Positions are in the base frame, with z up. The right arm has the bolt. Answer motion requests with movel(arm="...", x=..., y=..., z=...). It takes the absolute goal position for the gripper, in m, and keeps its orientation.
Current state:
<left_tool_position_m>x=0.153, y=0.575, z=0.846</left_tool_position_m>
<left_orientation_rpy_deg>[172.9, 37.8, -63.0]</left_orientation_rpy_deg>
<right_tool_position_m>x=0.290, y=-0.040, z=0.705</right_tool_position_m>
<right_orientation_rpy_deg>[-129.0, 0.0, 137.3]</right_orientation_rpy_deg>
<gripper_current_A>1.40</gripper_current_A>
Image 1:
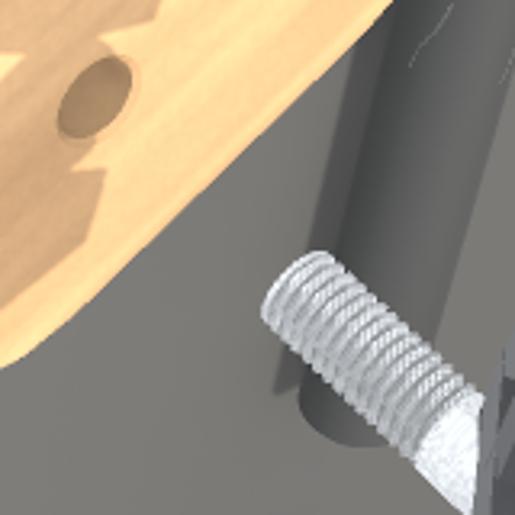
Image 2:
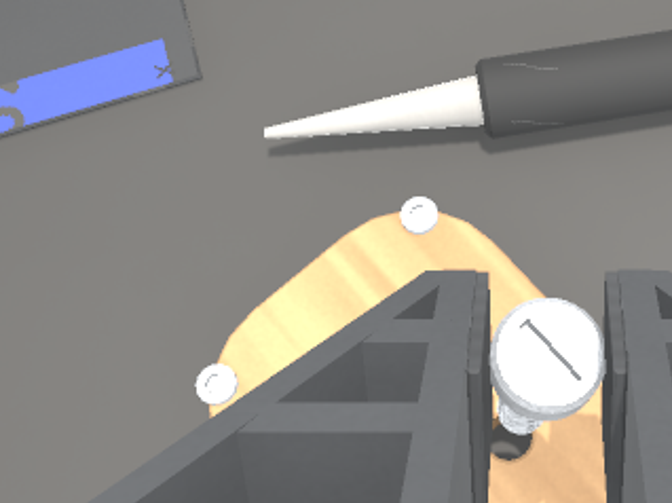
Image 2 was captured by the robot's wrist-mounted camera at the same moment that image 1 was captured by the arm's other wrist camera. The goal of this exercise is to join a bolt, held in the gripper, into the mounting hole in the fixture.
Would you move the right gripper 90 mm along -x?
movel(arm="right", x=0.200, y=-0.040, z=0.705)
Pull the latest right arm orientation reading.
[-129.0, 0.0, 137.3]
